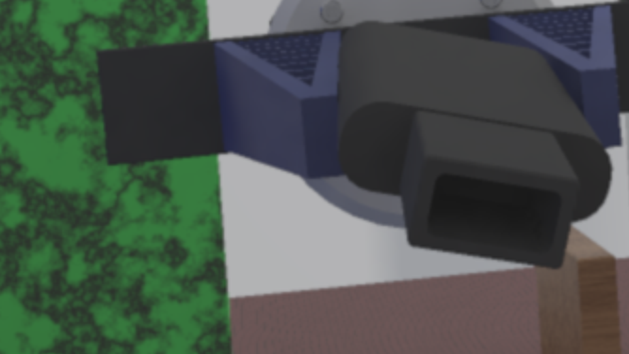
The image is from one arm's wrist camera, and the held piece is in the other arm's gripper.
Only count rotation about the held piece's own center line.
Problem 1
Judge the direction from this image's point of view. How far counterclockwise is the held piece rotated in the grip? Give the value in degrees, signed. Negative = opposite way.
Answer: -16

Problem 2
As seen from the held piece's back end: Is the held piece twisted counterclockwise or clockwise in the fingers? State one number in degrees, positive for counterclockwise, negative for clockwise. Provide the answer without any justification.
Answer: 16

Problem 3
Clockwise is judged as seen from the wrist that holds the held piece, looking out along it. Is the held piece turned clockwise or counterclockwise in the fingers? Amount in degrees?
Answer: 16 degrees counterclockwise

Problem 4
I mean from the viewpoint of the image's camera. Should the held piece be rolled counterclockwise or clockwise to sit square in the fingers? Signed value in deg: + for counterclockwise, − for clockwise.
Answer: 16
